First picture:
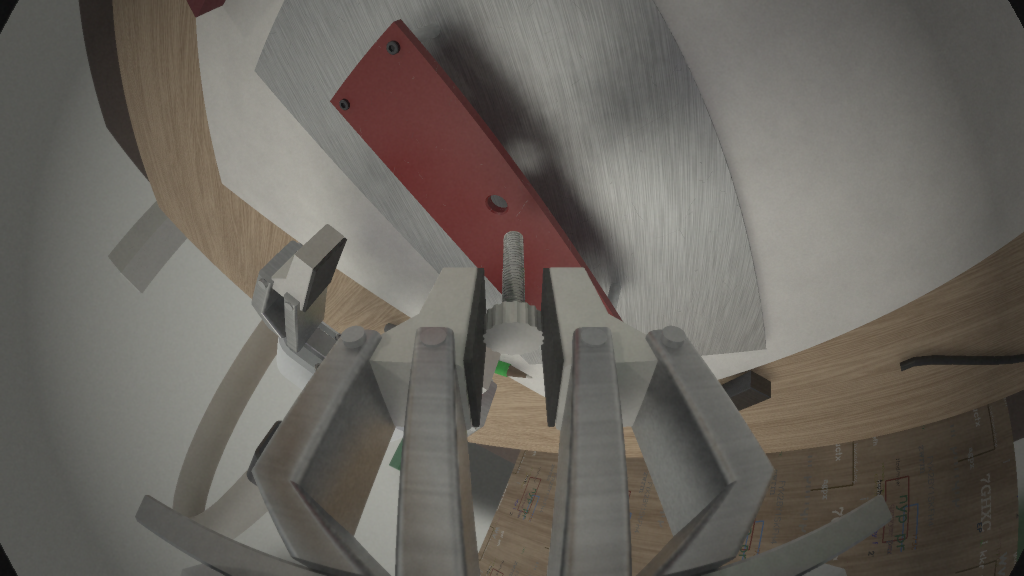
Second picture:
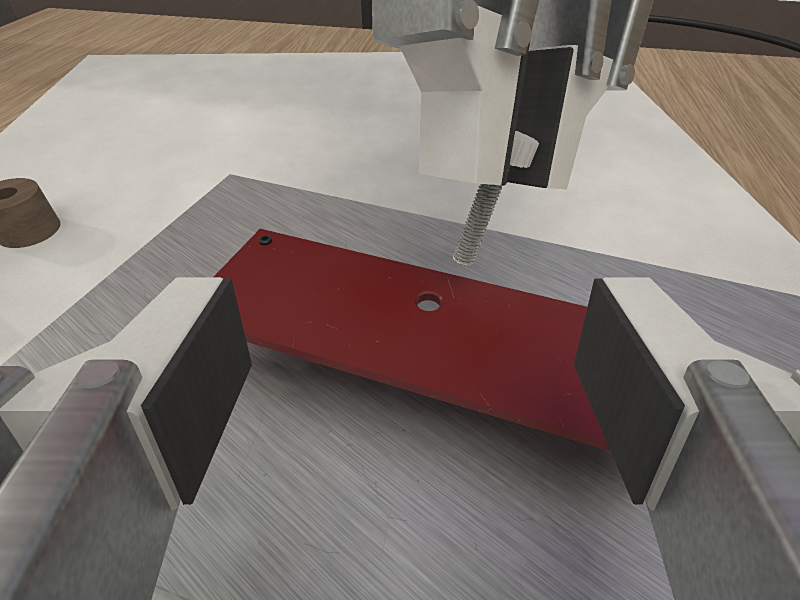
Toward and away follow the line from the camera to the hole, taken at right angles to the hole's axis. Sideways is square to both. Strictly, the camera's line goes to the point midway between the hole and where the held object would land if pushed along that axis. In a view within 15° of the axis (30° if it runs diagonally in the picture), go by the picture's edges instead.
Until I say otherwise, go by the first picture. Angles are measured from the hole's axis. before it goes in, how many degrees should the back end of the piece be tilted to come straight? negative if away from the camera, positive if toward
-11°

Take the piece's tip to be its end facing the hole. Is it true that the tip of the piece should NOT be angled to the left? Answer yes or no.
yes

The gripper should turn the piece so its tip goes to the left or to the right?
So the tip goes to the right.

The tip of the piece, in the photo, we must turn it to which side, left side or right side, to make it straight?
right

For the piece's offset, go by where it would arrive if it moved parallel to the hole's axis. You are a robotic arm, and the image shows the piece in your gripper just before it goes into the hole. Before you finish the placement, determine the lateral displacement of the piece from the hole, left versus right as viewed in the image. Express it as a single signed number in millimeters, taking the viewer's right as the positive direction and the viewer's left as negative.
+10 mm

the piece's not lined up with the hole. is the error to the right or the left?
to the right

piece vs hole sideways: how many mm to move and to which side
10 mm, left
